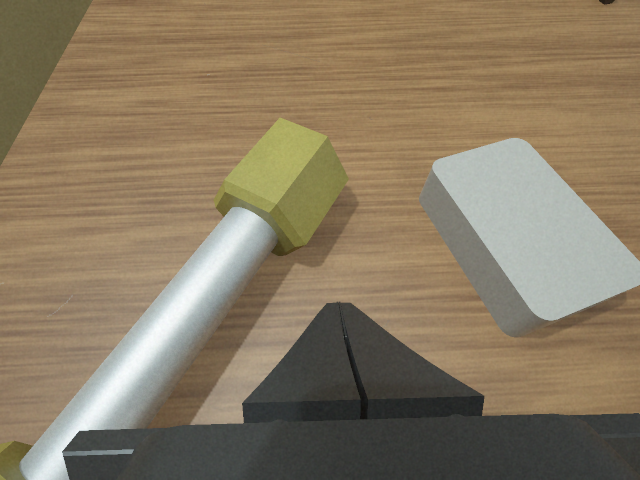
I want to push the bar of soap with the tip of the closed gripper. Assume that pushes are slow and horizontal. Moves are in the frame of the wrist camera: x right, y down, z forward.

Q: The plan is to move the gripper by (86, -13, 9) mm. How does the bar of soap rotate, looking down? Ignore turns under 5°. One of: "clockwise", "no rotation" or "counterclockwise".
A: counterclockwise

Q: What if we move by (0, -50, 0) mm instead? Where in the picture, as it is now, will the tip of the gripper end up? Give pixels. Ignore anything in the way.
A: (338, 189)
